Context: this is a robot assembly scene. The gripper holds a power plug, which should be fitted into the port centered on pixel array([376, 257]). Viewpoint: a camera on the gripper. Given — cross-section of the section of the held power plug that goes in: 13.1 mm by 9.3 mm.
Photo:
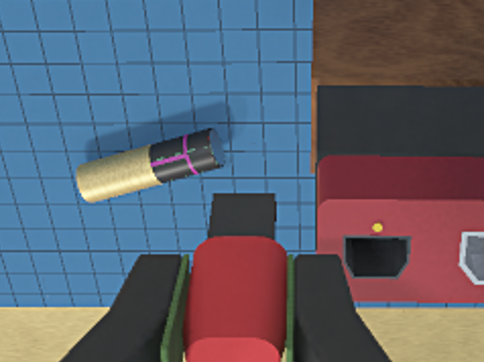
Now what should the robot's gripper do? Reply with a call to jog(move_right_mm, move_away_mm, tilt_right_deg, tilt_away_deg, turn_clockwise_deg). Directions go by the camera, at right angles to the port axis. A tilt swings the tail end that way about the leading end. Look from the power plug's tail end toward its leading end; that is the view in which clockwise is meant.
jog(28.4, 12.4, -1, -10, 0)
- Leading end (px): (245, 209)
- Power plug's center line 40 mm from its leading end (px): (233, 348)
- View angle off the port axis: 31°
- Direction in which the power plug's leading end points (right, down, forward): [0.00, -0.60, 0.80]
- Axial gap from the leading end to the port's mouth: 2.3 mm
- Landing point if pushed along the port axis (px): (246, 204)
